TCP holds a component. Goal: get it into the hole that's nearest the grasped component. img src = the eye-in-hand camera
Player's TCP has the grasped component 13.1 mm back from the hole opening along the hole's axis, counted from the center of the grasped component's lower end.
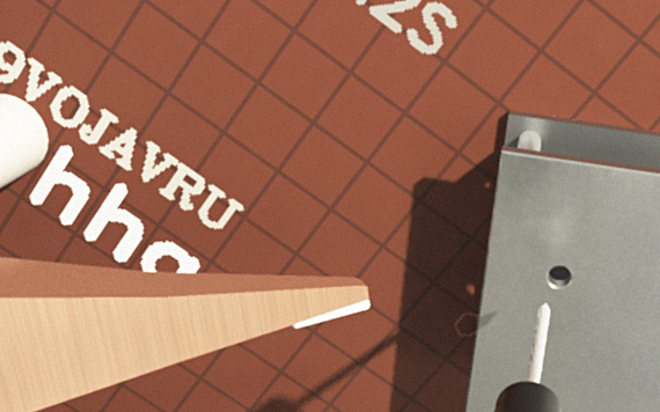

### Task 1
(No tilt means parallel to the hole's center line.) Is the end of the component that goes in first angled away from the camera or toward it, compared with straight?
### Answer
away
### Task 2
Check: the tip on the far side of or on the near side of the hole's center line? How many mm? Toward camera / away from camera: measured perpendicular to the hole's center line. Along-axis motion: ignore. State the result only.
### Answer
0.6 mm to the near side
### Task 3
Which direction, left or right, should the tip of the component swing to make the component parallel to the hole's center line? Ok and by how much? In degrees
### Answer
3 deg left
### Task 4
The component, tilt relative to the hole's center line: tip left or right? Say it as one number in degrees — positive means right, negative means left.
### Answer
3
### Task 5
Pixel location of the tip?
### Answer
[545, 303]
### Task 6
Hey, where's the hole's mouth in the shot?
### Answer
[559, 277]
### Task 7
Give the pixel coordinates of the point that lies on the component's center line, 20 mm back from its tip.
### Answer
[537, 353]
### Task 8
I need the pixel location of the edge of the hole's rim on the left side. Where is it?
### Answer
[547, 276]
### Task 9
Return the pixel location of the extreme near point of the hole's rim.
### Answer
[560, 266]
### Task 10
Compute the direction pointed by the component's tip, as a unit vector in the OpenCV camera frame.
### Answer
[0.12, -0.33, 0.94]
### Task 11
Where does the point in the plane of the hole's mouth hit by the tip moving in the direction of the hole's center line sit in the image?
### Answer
[546, 274]
